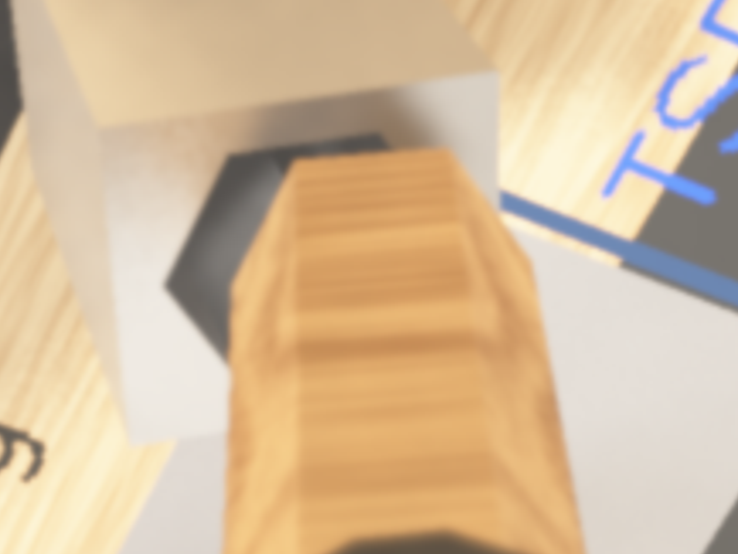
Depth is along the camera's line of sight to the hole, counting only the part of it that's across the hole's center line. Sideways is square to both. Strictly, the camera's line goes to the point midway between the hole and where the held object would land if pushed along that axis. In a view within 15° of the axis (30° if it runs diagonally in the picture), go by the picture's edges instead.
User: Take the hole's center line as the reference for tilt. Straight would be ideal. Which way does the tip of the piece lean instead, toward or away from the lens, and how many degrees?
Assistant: Away from the lens, 6°

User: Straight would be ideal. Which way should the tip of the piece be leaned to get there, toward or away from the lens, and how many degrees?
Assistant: Toward the lens, 6°

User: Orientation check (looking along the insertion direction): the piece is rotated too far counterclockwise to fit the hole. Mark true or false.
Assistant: True

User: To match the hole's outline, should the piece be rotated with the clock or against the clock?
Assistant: with

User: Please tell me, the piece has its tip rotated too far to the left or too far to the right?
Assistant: Too far to the right.

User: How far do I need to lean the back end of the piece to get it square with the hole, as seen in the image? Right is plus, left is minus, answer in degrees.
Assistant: 12°

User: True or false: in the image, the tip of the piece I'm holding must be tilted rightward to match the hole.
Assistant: False

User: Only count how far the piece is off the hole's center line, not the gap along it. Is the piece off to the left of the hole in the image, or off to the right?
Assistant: It's off to the right.
